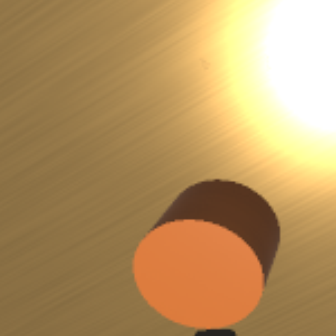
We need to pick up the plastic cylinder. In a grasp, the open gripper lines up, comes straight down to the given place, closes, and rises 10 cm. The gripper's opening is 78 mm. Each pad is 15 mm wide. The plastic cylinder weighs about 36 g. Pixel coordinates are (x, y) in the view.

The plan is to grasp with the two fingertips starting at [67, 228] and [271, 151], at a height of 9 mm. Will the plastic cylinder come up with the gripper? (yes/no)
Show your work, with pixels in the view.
Way in: clear.
The fingers overlap it by 22 mm from their tips.
They only catch its edge, so the first finger pushes it aside.
Answer: no
